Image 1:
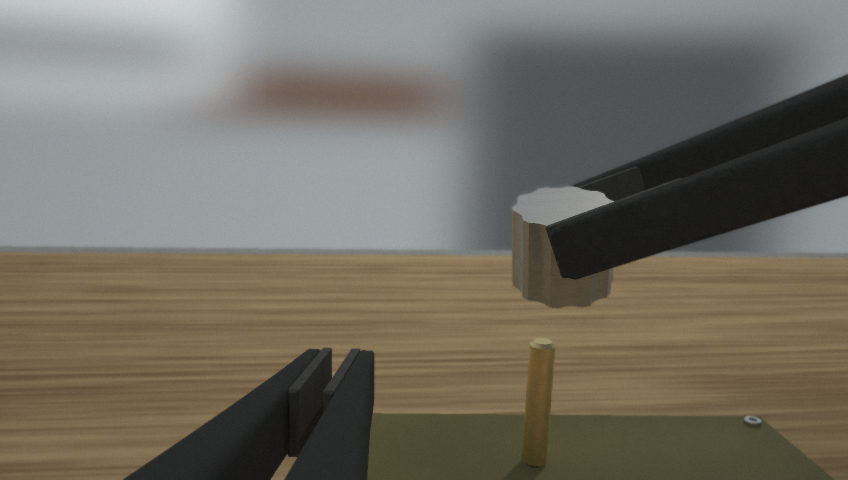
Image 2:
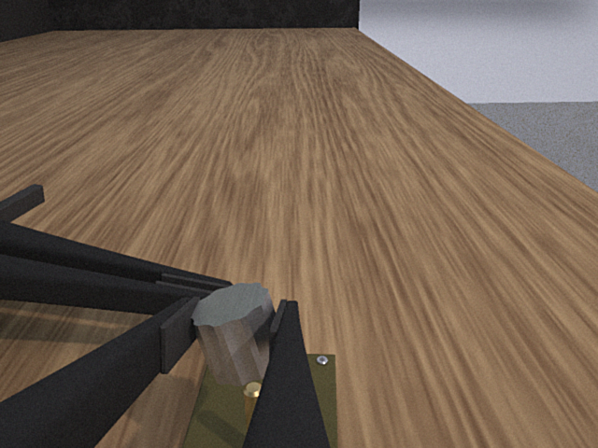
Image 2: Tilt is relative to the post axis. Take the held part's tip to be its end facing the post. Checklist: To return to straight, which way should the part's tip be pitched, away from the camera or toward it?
The tip should be pitched 9° away from the camera.
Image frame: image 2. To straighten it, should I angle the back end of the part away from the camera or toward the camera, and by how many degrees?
Toward the camera, 9 degrees
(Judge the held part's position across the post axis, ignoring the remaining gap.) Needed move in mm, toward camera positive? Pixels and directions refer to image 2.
-3.3 mm
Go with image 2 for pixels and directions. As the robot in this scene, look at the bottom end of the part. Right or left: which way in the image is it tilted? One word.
right
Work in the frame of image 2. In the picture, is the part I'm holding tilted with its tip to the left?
No
